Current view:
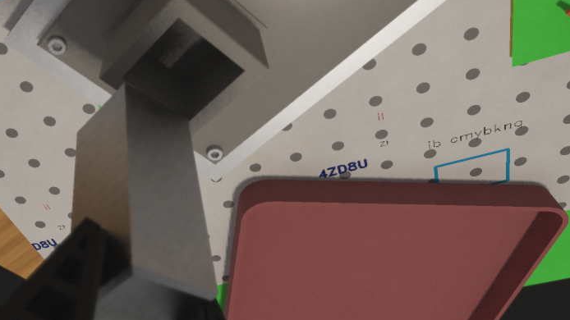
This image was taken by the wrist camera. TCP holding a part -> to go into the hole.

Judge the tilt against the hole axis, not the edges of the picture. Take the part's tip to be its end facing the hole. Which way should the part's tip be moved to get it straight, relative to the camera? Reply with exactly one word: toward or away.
away
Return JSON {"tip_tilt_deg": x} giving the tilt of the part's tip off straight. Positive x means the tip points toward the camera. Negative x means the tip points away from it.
{"tip_tilt_deg": 5}
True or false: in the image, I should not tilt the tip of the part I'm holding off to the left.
True
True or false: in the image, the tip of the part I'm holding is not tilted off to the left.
False
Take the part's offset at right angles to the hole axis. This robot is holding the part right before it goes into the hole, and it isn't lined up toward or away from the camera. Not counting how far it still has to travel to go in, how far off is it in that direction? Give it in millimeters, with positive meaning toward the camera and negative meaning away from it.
-11.3 mm
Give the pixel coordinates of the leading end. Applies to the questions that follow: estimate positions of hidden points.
(132,122)
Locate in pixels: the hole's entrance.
(183,74)
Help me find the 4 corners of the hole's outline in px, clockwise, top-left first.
(178,17), (245,70), (187,123), (121,77)
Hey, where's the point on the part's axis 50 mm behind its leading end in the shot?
(141,281)
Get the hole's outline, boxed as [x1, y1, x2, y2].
[121, 17, 245, 123]
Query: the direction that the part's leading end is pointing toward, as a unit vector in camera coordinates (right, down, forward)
[-0.11, -0.67, 0.73]
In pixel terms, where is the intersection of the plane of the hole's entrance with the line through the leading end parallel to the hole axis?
(135,101)
